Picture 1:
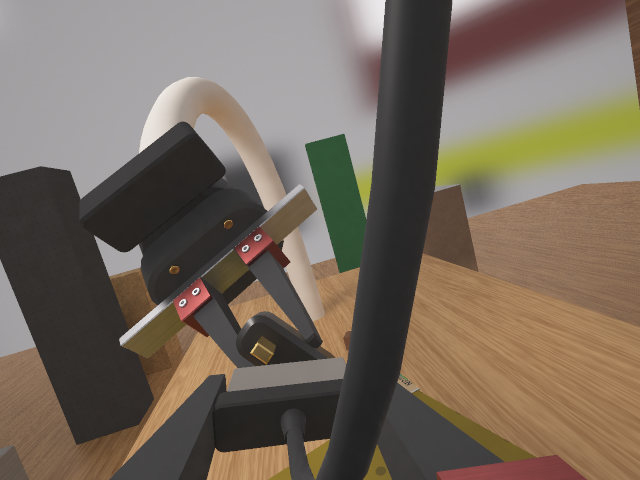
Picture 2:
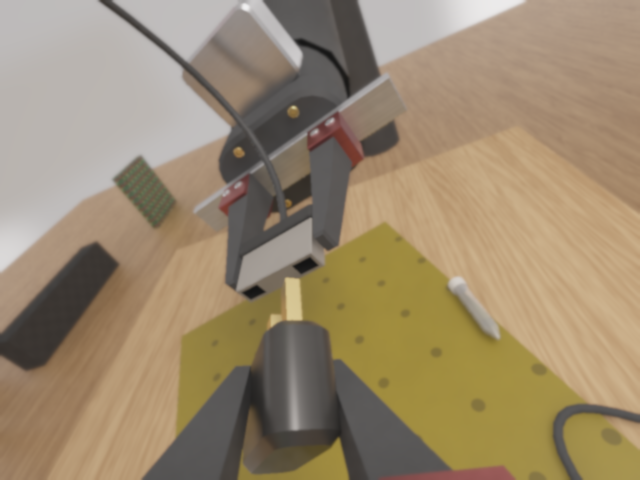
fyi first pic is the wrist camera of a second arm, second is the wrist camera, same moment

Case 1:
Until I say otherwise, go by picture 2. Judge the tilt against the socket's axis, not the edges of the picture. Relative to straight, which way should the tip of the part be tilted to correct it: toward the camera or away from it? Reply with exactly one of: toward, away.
away

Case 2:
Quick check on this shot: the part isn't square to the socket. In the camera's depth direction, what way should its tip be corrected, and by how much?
Away from the camera, 8°

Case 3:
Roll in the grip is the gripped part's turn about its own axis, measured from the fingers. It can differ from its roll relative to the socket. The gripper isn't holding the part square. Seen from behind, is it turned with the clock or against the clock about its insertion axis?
It's turned with the clock.

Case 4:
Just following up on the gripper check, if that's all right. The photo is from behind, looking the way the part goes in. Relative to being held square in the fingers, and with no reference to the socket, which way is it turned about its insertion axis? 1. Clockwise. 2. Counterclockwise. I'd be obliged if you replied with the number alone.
1

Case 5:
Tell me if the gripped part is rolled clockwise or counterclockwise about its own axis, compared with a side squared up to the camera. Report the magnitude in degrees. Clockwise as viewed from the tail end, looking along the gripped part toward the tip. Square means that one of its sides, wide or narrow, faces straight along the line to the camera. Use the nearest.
clockwise, 13 deg

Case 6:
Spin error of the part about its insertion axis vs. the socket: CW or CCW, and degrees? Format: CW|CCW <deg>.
CCW 39

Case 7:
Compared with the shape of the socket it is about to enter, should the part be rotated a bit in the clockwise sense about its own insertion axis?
Yes

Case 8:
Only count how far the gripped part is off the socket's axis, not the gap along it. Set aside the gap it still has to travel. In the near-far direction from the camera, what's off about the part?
It's too far from the camera.

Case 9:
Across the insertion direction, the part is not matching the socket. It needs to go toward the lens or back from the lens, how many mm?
Toward the lens, 2.1 mm.

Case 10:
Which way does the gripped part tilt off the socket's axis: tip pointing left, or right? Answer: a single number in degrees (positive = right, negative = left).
-6
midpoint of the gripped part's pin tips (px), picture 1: (290, 373)
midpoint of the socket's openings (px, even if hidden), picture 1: (290, 375)
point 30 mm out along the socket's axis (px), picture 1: (287, 341)
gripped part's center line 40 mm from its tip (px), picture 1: (291, 350)
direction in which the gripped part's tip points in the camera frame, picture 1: [0.06, -0.14, -0.99]
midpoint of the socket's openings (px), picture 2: (278, 279)
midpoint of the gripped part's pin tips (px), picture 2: (282, 301)
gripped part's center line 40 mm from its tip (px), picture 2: (286, 447)
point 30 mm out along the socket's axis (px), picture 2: (270, 364)
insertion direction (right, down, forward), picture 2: [-0.01, -0.65, 0.76]
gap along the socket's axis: 7.5 mm
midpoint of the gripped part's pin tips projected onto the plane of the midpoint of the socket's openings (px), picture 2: (283, 284)
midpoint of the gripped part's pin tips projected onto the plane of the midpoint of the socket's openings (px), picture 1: (291, 384)

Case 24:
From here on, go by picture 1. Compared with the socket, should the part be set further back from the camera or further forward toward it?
Further forward
